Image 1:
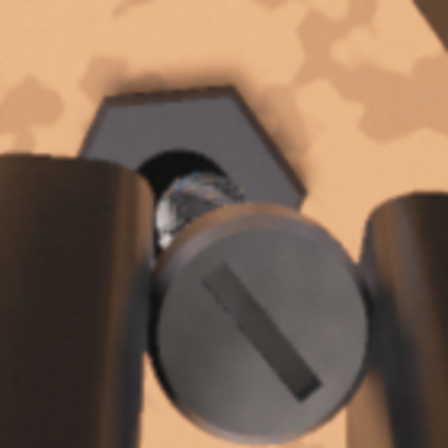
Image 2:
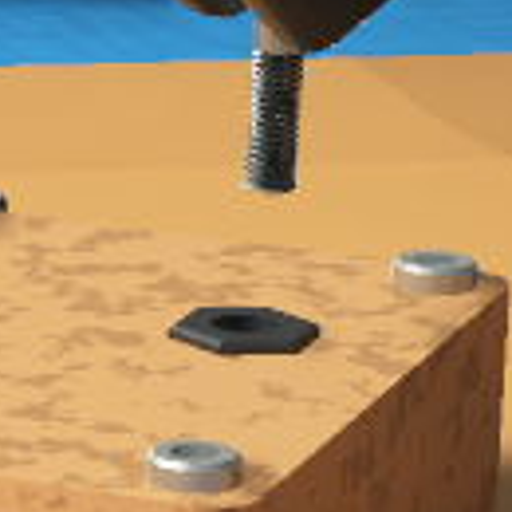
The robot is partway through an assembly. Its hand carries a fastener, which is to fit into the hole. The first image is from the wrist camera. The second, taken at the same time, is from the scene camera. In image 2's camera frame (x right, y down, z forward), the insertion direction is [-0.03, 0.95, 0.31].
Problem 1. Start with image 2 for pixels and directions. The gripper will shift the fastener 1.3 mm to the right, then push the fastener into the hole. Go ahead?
Not yet. That move goes the wrong way. Swing the fastener's rear end 3° away from the viewer, pivoting on its tip. Shift the fastener 1.3 mm to the left. Then push it straight in.
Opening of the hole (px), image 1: [179, 206]
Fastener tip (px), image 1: [202, 219]
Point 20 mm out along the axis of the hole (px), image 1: [192, 288]
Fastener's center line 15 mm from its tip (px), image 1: [241, 293]
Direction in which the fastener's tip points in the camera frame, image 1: [-0.09, -0.02, 1.00]
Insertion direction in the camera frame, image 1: [-0.03, 0.00, 1.00]
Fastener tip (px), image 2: [268, 187]
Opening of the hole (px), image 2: [245, 323]
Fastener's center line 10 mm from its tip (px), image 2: [278, 59]
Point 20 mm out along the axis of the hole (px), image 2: [257, 66]
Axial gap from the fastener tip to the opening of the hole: 10.7 mm
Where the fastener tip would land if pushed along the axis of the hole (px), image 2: [262, 324]
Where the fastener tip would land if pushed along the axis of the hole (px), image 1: [194, 182]

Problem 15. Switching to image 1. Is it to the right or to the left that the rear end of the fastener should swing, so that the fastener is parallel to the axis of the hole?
Left

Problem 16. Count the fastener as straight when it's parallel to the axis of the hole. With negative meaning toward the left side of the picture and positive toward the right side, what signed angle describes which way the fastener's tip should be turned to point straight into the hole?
+3°
